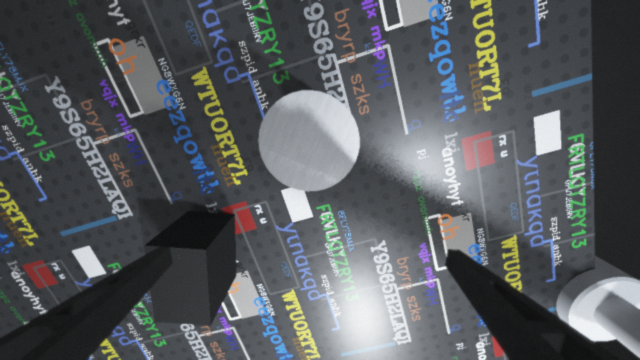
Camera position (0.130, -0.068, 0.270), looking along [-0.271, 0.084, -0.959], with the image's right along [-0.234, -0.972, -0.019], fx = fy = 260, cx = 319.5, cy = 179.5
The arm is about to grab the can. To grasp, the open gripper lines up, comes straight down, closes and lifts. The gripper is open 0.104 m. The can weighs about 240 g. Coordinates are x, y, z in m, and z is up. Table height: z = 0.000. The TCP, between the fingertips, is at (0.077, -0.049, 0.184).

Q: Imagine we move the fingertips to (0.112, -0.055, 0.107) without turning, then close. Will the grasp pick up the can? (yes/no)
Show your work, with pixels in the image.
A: Open fingertips: (229, 137) and (395, 137)
Their height above the table: 0.107 m
Way in: clear.
The fingers overlap it by 0.027 m from their tips.
Width at the pads: 0.052 m
Once gripped, the pads press on it head-on.
Weight: about 240 g
Center of mass: (314, 130), 0.001 m horizontally from the middle of where it's gripped
The pads can hold that.
Answer: yes
